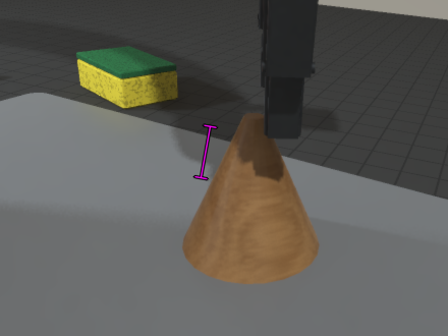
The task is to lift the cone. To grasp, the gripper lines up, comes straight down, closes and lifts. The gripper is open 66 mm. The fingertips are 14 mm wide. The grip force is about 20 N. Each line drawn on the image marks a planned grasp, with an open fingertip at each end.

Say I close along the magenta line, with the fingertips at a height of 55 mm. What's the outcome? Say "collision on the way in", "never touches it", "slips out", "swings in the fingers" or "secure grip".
never touches it
